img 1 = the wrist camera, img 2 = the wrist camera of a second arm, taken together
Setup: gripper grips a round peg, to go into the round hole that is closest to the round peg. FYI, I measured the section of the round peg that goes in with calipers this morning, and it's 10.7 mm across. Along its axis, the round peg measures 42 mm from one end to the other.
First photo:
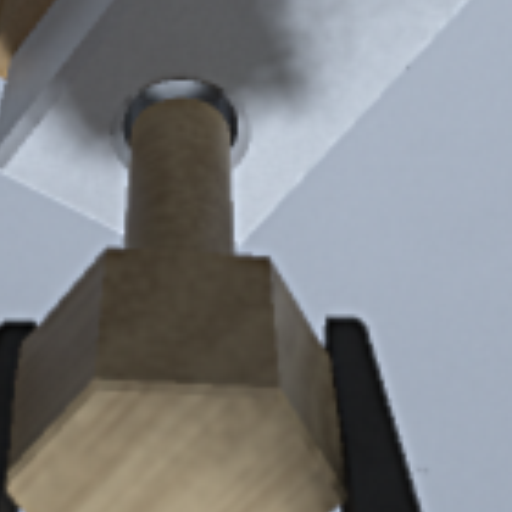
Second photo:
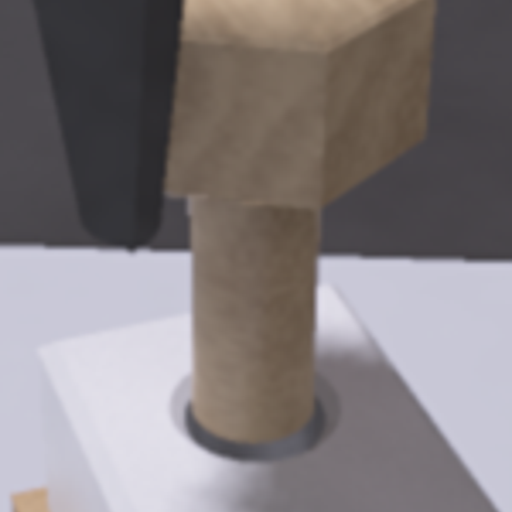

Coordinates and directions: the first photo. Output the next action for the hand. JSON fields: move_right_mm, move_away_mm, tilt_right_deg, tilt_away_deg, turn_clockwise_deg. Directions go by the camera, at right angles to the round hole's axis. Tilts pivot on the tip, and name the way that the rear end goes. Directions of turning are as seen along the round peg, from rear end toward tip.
{"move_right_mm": 0.0, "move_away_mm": -0.2, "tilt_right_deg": 0, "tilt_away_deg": 0, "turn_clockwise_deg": 0}
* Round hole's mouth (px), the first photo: [180, 134]
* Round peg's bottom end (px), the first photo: [180, 137]
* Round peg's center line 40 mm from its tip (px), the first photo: [175, 476]
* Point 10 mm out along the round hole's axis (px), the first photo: [179, 199]
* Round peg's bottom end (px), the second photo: [252, 403]
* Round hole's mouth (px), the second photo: [254, 406]
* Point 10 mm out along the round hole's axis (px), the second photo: [256, 313]
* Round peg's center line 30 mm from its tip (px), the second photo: [257, 104]
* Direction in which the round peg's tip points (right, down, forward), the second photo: [0.00, 0.83, 0.56]
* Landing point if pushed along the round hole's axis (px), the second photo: [252, 405]
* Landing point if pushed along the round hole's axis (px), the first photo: [180, 136]
